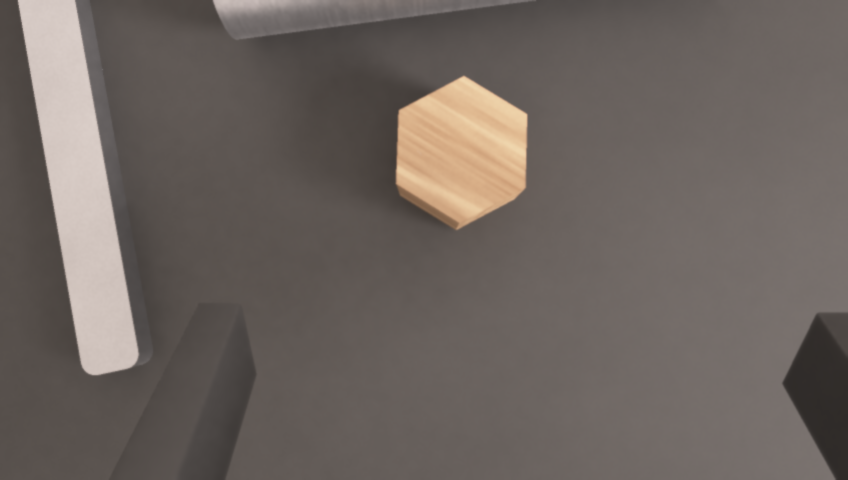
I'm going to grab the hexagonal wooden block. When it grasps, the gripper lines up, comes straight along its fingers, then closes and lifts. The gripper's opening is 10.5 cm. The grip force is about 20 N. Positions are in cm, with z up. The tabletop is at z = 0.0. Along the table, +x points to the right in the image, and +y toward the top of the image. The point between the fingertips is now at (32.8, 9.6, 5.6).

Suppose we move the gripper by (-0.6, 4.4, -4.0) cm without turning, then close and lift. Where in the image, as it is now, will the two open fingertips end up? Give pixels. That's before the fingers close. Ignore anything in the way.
(271, 153) and (678, 159)

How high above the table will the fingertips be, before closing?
1.6 cm

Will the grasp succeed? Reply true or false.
true

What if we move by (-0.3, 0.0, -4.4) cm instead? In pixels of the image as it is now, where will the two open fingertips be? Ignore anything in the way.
(285, 325) and (690, 332)

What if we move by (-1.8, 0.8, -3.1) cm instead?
(210, 294) and (645, 300)

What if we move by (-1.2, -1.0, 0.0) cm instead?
(187, 395) and (738, 404)

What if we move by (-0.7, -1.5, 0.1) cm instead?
(211, 421) and (766, 431)

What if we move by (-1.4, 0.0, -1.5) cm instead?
(201, 335) and (691, 342)
